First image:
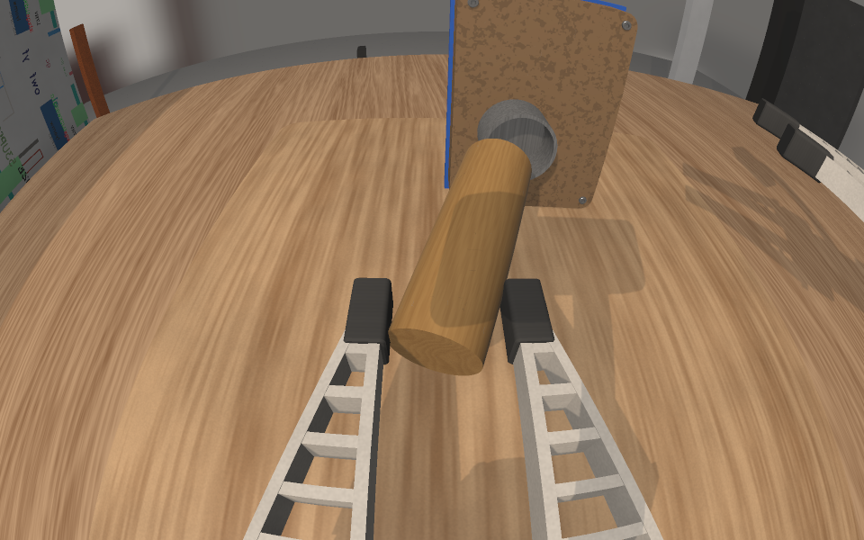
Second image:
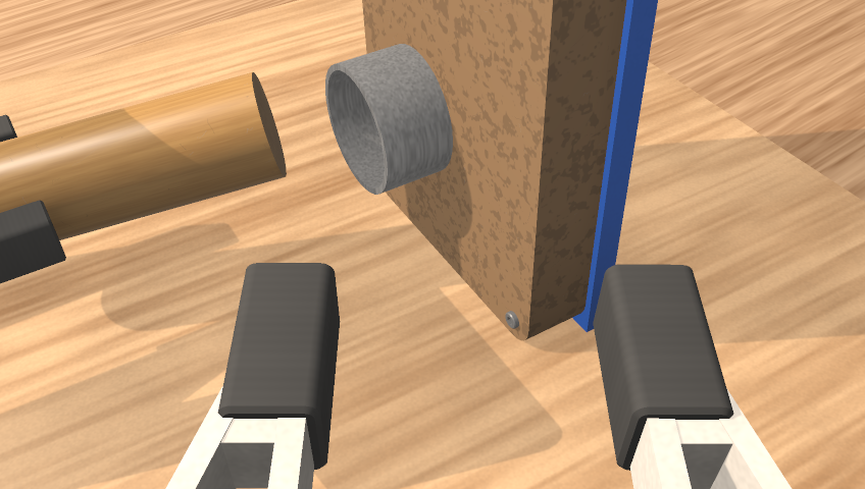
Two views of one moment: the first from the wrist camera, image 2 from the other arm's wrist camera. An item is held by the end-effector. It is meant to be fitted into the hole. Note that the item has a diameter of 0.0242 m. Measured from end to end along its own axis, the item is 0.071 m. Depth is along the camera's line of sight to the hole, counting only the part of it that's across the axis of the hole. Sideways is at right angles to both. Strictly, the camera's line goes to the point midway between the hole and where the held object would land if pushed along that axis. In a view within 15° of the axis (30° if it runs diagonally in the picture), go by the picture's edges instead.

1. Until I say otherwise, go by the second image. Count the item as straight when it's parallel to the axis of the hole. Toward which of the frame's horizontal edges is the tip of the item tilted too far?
Toward the bottom edge
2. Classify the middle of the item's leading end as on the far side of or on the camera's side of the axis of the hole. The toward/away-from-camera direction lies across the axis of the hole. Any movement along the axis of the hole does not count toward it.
far side
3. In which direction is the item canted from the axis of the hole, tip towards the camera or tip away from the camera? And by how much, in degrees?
towards, 20.7 deg
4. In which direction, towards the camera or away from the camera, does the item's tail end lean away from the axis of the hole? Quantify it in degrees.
away, 20.7 deg
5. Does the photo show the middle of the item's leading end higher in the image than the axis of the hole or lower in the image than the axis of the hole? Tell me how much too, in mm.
higher, 7.2 mm
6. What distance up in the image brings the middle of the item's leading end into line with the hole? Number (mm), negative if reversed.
-7.2
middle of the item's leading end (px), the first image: x=497, y=167
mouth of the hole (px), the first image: x=520, y=149
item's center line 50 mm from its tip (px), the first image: x=458, y=283
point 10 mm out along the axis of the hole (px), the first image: x=525, y=162
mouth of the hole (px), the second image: x=355, y=130
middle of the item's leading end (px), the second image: x=269, y=125
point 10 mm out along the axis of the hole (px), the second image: x=314, y=144
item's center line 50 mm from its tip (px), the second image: x=52, y=185
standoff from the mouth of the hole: 15.6 mm
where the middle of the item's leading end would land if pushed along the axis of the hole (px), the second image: x=332, y=104
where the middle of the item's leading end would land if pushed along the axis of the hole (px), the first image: x=491, y=146
